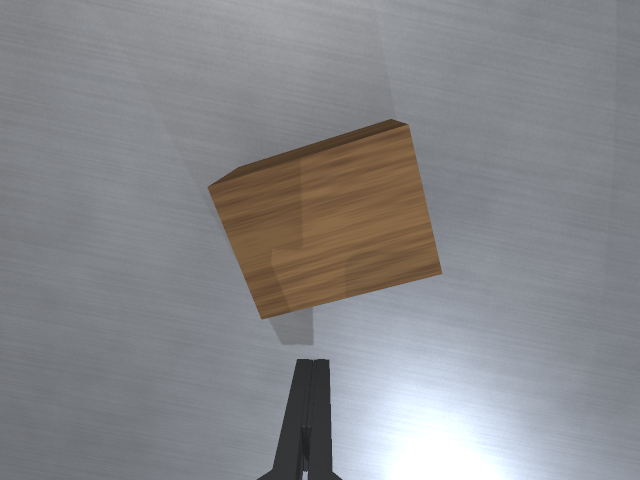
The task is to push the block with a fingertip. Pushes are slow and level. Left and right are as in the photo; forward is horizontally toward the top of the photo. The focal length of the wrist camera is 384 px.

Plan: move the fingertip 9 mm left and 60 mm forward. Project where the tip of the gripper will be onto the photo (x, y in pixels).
(288, 242)

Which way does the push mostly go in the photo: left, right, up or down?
up

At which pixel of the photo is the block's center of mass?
(329, 214)

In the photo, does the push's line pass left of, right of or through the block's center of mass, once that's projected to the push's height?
Left of it

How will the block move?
It slides, and turns clockwise by about 30° (seen from above).

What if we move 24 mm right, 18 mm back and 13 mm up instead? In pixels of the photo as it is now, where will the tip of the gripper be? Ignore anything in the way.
(372, 440)

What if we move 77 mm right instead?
(503, 385)

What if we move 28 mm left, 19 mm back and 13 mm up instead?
(242, 437)

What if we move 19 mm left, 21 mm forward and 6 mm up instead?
(264, 344)
